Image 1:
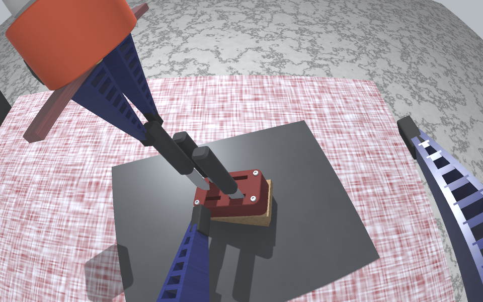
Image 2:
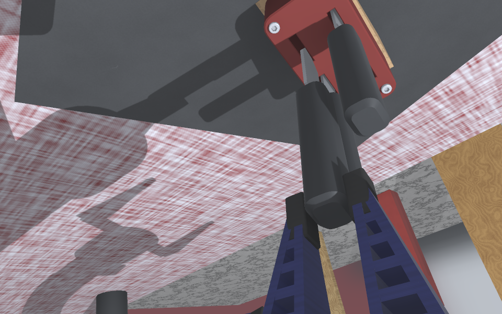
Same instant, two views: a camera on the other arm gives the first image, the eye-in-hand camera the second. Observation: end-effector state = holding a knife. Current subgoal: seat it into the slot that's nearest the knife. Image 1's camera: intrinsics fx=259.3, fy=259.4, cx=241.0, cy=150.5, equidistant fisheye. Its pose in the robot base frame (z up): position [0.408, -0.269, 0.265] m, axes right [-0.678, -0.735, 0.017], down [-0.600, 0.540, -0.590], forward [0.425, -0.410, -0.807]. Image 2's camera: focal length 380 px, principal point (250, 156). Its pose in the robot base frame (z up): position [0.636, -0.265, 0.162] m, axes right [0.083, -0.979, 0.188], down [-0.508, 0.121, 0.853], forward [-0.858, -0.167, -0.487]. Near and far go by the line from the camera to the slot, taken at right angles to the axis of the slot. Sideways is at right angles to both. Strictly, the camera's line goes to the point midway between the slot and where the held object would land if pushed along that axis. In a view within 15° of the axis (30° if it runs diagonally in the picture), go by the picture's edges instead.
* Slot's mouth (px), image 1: (212, 198)
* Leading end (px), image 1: (206, 189)
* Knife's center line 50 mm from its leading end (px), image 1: (179, 160)
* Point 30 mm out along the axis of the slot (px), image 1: (197, 183)
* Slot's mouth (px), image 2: (301, 50)
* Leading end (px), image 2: (307, 53)
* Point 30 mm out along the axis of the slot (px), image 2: (305, 82)
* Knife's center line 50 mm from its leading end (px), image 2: (317, 118)
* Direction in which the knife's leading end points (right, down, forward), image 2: [0.04, -0.67, 0.75]
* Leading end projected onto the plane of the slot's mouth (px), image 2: (306, 42)
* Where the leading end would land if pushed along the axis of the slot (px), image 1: (211, 194)
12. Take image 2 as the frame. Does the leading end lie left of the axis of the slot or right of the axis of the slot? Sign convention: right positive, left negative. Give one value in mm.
+3
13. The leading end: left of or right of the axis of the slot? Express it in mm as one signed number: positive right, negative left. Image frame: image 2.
+3
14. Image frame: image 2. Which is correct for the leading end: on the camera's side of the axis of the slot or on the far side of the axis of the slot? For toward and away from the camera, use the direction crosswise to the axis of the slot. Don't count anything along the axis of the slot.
Camera's side
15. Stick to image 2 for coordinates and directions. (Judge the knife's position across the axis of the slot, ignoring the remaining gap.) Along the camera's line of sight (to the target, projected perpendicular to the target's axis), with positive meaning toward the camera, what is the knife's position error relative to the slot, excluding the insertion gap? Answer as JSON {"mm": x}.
{"mm": 3}
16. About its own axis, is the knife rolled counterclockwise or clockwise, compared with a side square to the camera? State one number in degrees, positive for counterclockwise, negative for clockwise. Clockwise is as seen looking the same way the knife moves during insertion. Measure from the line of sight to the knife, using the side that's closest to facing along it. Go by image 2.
+21
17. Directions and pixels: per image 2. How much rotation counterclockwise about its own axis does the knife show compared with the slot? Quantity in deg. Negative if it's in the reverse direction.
-3
